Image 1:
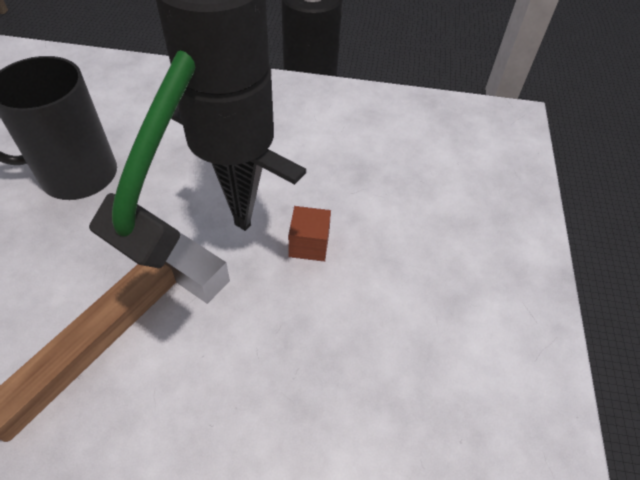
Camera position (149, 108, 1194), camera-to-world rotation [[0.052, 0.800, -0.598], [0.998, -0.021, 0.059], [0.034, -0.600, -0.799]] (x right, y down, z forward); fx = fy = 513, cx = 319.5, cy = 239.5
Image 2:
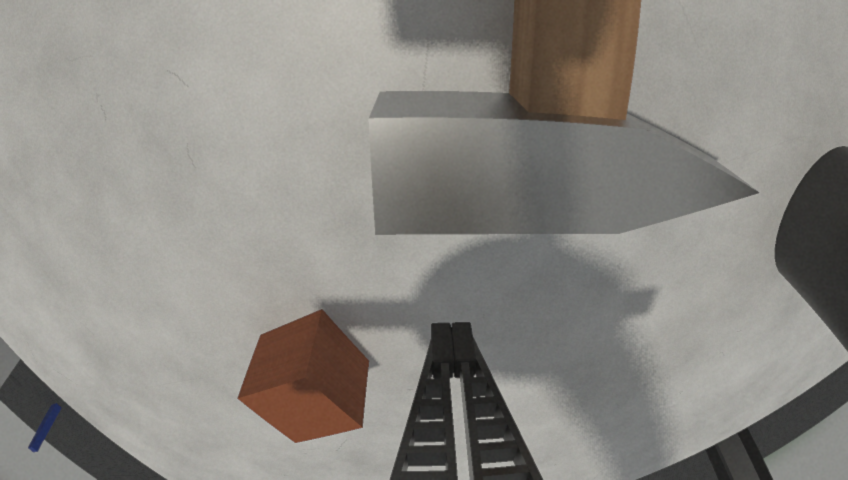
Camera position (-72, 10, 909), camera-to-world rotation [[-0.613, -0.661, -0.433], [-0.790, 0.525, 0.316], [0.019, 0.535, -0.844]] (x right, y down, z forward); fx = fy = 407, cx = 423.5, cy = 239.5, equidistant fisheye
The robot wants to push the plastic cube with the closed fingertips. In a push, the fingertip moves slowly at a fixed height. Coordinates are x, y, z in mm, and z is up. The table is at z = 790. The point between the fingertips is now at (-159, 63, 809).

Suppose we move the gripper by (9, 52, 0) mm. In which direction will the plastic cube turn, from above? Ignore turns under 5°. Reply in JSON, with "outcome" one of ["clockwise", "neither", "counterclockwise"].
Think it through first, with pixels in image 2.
The push goes from (450, 331) to (330, 374).
In image 2, it goes mostly left.
The center of mass is at (307, 379).
The push's line passes through the center of mass.
Pushing left, through the center of mass, slides it with almost no turn.
Answer: {"outcome": "neither"}
